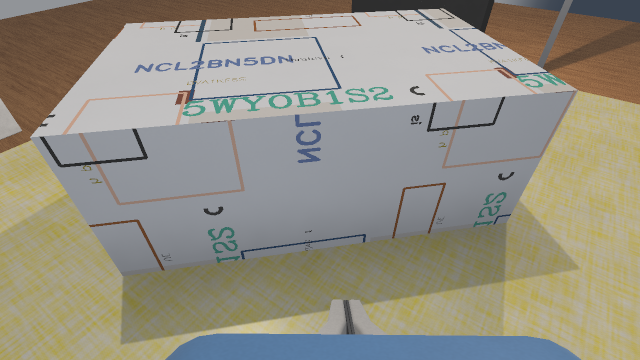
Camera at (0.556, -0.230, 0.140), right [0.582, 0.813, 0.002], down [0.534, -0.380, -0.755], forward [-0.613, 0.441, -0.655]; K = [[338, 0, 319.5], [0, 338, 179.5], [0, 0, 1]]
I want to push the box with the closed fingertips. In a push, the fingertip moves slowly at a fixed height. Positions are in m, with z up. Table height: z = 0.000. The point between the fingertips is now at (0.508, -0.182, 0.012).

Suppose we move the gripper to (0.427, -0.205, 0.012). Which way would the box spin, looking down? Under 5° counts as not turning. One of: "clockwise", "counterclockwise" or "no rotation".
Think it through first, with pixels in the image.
The push goes from (345, 312) to (213, 215).
In the image, it goes mostly left.
The center of mass is at (310, 119). Projected to the push's height, it's at (310, 158).
The push's line passes below the center of mass.
Pushing left, below the center of mass, turns it clockwise.
Answer: clockwise
